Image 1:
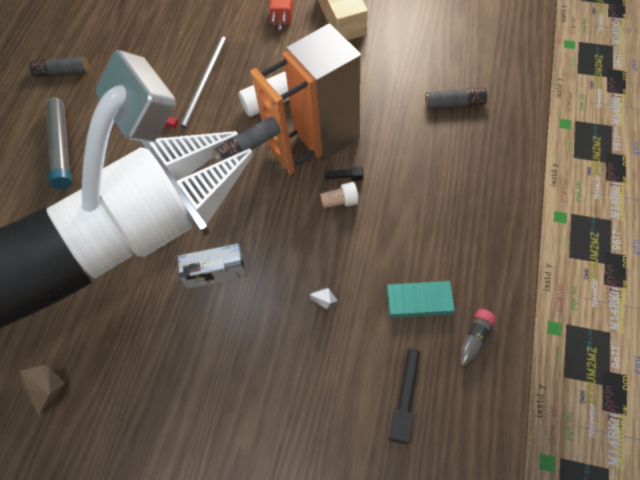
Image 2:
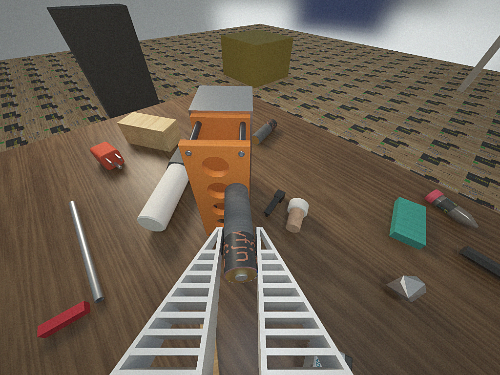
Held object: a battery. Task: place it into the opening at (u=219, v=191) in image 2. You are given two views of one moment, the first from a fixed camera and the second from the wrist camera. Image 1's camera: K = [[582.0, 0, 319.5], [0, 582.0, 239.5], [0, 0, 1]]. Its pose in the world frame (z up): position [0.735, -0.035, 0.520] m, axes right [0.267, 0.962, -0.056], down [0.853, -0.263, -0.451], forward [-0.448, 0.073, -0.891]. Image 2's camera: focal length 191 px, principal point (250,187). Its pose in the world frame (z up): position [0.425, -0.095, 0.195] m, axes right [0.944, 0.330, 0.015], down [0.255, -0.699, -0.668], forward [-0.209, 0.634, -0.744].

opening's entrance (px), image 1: (268,116)
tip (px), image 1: (275,125)
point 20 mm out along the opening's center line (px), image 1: (251,126)
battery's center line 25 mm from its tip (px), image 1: (253,137)
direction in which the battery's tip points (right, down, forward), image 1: [0.77, -0.53, 0.36]
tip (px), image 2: (236,191)
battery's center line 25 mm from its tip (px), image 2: (237,216)
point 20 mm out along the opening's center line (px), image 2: (216,212)
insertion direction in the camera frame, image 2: [0.00, -0.74, 0.67]
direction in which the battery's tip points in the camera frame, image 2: [-0.09, -0.65, 0.75]
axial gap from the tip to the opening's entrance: 1 mm
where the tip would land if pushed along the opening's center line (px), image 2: (236,190)
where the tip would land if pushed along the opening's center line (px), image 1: (276,124)
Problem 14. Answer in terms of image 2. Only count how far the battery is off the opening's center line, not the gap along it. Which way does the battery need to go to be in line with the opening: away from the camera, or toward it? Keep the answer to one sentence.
It needs to go away from the camera.
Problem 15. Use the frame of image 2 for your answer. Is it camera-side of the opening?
Yes.
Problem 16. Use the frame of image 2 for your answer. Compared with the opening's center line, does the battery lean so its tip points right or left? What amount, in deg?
4° left
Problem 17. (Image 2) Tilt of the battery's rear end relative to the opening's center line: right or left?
right
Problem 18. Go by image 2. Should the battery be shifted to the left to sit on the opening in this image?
Yes
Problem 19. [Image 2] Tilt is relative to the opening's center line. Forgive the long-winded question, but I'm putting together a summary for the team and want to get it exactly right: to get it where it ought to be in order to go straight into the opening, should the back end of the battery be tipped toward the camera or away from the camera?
Away
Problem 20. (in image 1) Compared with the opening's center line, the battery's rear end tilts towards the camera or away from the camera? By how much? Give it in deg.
9° towards
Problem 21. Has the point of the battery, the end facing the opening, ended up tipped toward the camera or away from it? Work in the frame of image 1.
Away from it
